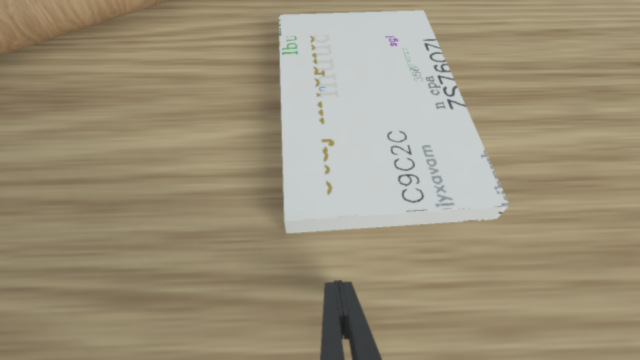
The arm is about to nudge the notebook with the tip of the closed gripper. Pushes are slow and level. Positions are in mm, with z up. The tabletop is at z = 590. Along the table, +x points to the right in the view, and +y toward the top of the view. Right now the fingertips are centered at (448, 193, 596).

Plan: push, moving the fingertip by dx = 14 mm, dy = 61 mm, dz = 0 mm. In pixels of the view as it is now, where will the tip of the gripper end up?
(364, 157)

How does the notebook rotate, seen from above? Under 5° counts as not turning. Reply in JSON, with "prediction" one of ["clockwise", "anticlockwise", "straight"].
{"prediction": "straight"}
